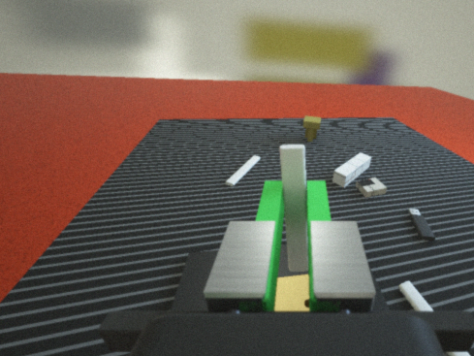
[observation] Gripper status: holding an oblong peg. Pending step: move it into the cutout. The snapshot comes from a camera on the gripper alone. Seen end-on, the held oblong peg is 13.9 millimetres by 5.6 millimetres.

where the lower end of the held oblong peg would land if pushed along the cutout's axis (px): [294, 308]
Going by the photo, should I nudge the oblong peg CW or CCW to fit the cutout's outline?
Nudge it 10° CCW.
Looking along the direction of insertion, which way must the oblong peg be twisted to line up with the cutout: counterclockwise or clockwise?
counterclockwise
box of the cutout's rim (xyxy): [304, 297, 322, 307]
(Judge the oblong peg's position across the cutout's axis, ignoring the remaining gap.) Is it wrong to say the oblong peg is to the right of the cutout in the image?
Yes
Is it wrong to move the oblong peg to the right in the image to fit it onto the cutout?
No
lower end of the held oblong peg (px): [299, 268]
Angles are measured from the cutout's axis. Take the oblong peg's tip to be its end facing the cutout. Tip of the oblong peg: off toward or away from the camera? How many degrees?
Toward, 3°
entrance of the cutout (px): [313, 302]
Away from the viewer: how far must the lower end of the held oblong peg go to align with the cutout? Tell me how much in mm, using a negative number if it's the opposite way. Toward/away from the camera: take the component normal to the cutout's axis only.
6.5
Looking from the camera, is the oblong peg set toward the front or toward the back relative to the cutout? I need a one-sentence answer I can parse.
It is set toward the front.
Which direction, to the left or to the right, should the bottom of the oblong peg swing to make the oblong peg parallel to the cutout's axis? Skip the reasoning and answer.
left
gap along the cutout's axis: 41.8 mm
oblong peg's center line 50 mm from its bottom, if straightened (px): [305, 208]
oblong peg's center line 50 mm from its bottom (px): [295, 203]
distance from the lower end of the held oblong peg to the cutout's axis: 14.7 mm
